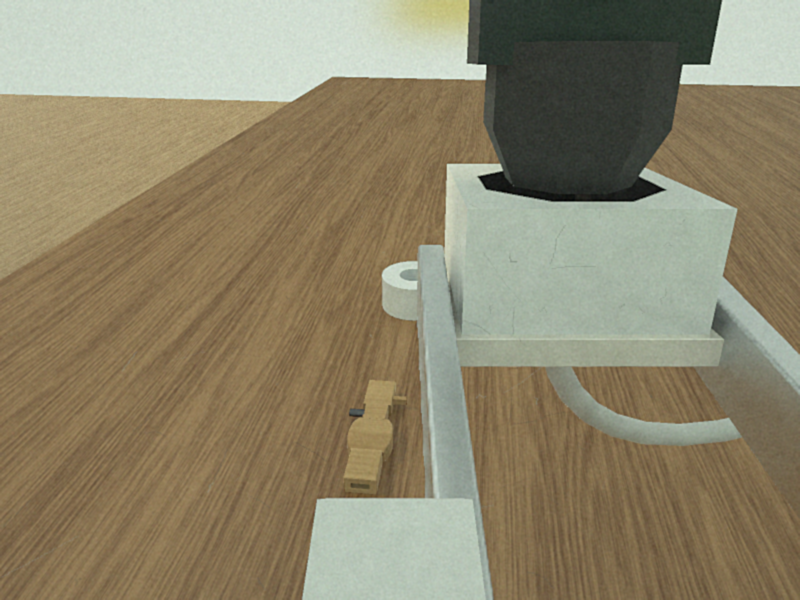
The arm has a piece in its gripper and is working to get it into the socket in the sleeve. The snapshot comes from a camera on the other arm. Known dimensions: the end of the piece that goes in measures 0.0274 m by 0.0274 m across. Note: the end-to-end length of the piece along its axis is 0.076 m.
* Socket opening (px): (566, 182)
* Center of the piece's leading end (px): (566, 181)
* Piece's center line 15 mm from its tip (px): (576, 86)
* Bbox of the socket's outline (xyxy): [478, 167, 662, 201]
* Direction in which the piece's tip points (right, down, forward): [0.00, 0.92, 0.38]
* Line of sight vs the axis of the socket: 79 degrees
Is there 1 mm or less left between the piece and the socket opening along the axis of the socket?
Yes
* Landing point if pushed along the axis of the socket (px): (566, 182)
